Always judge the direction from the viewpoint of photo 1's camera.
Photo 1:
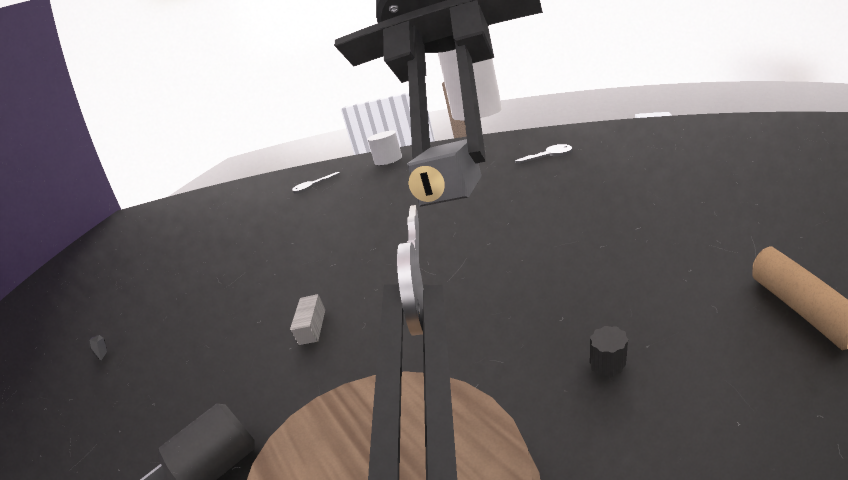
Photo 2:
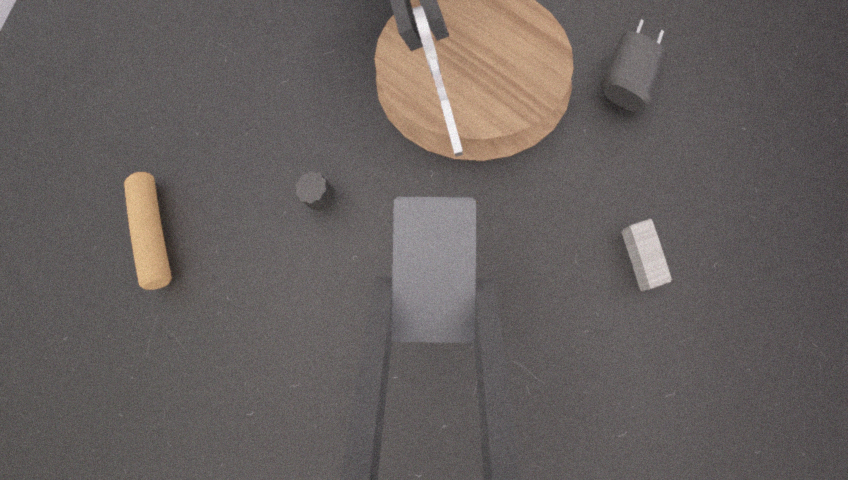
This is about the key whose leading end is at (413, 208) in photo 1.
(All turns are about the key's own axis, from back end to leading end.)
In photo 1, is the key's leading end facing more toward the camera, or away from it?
away

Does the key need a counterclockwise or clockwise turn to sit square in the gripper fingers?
clockwise

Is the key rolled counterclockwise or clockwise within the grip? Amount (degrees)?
11° counterclockwise
